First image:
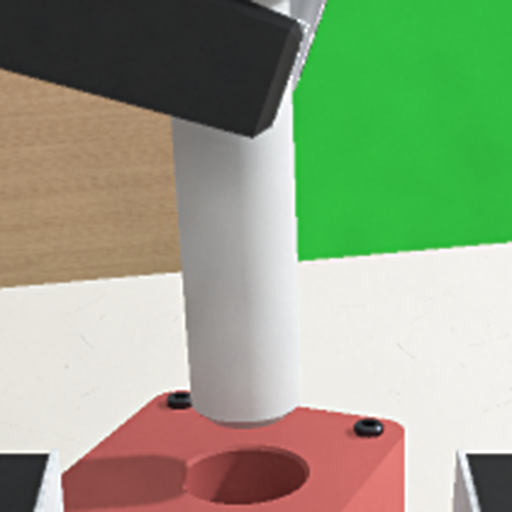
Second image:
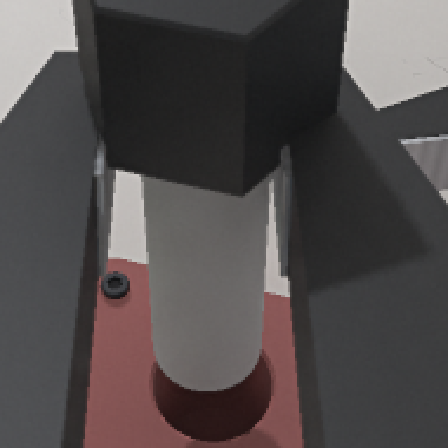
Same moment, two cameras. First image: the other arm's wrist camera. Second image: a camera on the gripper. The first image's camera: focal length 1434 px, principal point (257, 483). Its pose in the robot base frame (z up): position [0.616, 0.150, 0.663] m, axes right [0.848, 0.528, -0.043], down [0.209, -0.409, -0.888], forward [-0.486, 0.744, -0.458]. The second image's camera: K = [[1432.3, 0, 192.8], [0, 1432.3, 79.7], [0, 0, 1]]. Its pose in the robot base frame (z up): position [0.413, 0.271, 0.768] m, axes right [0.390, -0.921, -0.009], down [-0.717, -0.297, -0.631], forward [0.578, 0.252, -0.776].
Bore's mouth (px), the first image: (243, 473)
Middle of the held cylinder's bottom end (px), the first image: (246, 411)
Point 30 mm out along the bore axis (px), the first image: (233, 283)
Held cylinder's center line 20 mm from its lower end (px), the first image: (240, 282)
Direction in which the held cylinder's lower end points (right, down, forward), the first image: [0.04, 0.89, 0.46]
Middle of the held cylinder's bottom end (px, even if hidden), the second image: (207, 348)
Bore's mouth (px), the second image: (212, 383)
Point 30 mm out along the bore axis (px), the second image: (213, 283)
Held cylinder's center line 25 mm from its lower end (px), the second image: (206, 260)
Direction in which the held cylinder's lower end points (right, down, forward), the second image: [0.01, 0.63, 0.78]
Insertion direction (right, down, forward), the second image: [0.01, 0.63, 0.78]
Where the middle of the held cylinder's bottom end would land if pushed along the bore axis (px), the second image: (207, 379)
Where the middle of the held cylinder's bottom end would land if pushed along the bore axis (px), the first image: (250, 471)
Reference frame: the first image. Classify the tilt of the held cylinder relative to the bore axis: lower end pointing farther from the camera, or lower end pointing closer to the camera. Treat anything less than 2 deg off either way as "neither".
neither
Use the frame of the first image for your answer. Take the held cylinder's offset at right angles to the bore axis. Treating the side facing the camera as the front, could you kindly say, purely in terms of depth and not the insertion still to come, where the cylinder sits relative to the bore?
Behind it
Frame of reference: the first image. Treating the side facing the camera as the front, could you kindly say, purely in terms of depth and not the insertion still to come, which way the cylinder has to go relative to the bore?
Toward the front
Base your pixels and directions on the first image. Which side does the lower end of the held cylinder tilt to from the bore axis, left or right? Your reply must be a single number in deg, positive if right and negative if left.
0.1
